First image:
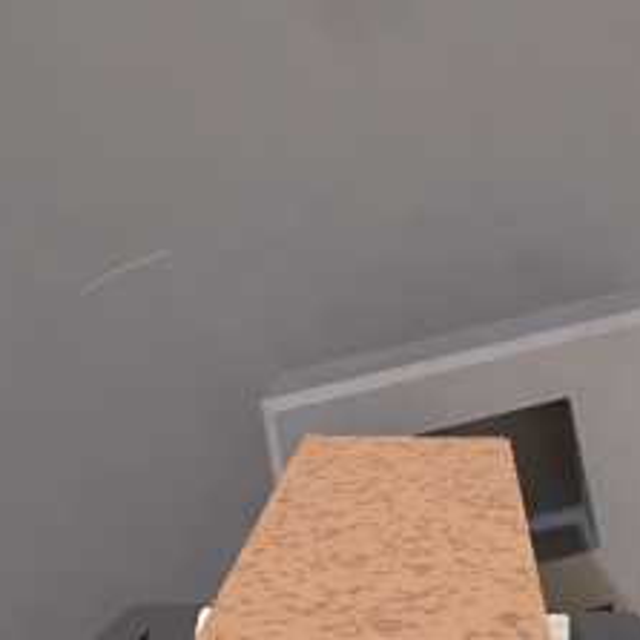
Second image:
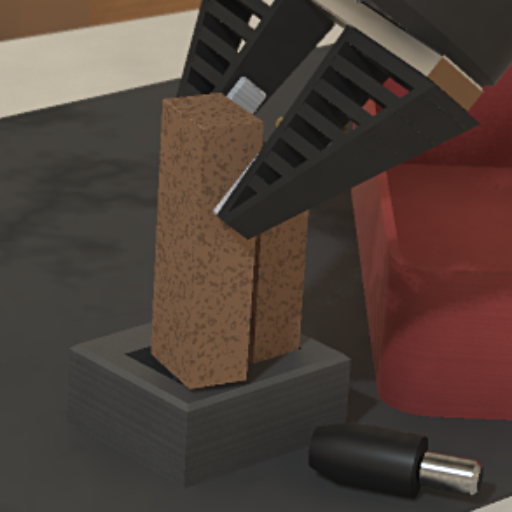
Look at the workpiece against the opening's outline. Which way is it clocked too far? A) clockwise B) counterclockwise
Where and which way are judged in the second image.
A
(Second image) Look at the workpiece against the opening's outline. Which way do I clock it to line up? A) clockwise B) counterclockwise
B
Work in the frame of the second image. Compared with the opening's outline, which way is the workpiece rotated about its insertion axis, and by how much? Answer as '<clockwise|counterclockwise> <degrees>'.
clockwise 15
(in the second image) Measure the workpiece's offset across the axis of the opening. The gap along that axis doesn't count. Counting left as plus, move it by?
4.3 mm
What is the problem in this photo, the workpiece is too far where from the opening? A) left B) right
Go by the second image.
B
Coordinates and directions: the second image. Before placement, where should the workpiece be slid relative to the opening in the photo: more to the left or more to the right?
It should be slid more to the left.
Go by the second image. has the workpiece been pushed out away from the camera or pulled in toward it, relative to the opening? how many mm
pulled in toward the camera, 6.7 mm
